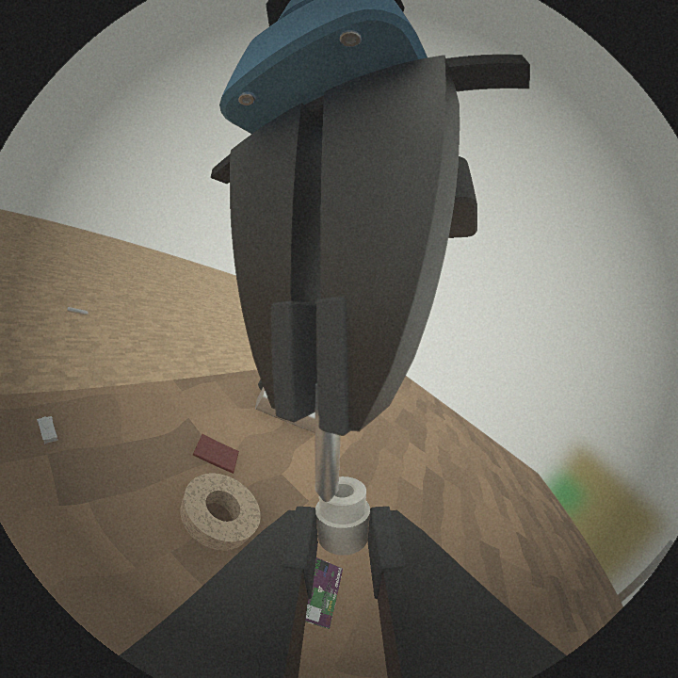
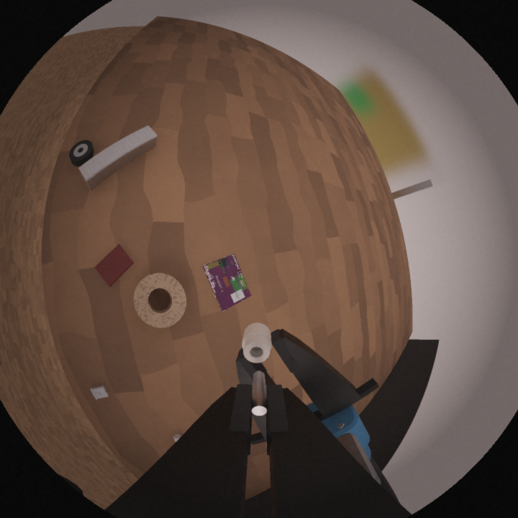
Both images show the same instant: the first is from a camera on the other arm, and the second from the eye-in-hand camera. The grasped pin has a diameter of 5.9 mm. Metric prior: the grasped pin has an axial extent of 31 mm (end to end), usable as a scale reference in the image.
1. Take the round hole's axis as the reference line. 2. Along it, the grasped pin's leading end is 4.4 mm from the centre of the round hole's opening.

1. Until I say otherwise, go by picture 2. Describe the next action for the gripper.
Tilt the grasped pin's rear end 4° away from the viewer, pivoting on its tip. Shift the grasped pin 2 mm to the left and 10 mm toward the viewer. Then push it straight in.
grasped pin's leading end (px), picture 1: (326, 499)
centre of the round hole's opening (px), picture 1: (342, 489)
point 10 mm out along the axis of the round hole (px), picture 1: (342, 463)
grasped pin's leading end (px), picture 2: (259, 372)
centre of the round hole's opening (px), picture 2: (256, 352)
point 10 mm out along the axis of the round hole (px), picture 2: (255, 362)
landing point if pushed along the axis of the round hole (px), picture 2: (259, 367)
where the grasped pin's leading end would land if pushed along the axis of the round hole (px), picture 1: (327, 510)
